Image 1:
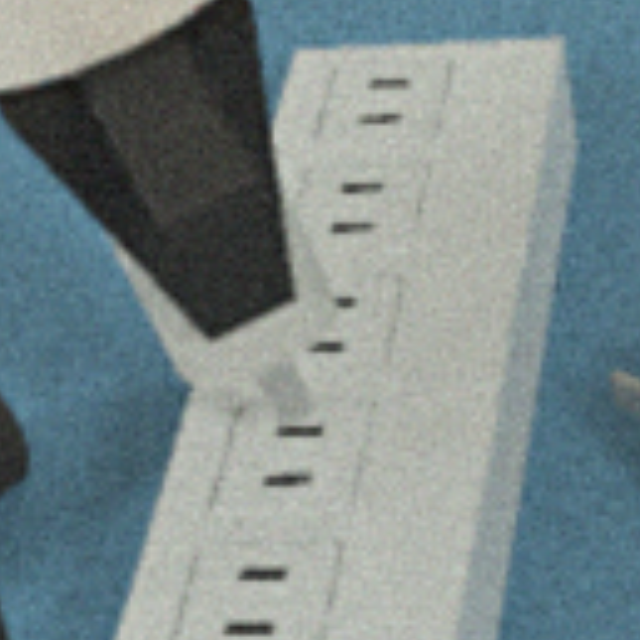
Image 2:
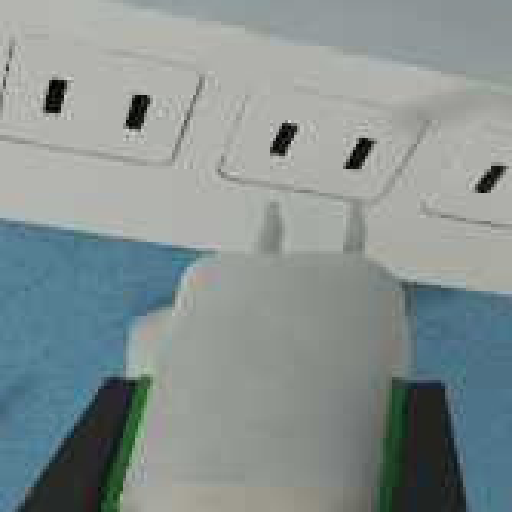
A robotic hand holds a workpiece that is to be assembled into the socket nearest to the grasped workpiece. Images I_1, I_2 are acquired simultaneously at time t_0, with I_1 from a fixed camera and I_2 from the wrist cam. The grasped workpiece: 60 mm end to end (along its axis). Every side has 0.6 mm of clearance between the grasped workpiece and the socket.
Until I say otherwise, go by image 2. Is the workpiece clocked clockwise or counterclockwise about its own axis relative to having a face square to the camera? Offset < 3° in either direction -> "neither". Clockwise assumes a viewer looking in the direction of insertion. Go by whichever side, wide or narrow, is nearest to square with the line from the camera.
counterclockwise
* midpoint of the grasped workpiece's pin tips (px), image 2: (318, 215)
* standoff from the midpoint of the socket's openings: 13 mm
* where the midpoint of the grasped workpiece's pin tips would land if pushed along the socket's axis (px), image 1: (298, 459)
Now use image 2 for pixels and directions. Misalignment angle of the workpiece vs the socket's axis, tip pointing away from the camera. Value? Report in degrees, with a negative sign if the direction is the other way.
11
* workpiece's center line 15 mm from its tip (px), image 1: (253, 331)
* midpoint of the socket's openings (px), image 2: (322, 146)
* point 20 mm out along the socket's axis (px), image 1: (271, 353)
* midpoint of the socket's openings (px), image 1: (294, 455)
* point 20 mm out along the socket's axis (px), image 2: (330, 250)
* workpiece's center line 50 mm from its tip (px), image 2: (264, 494)
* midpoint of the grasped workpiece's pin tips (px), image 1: (283, 393)
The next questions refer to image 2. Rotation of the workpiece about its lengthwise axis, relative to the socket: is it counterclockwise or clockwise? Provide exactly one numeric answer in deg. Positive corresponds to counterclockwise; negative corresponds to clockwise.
27
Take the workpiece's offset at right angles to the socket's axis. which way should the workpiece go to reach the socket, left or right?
right
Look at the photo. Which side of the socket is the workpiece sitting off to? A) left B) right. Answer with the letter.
A
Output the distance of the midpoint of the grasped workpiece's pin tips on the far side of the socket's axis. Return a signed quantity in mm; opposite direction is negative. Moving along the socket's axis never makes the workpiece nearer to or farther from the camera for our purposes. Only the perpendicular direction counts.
0
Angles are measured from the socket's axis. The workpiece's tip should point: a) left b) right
a
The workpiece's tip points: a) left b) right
b
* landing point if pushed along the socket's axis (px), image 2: (313, 149)
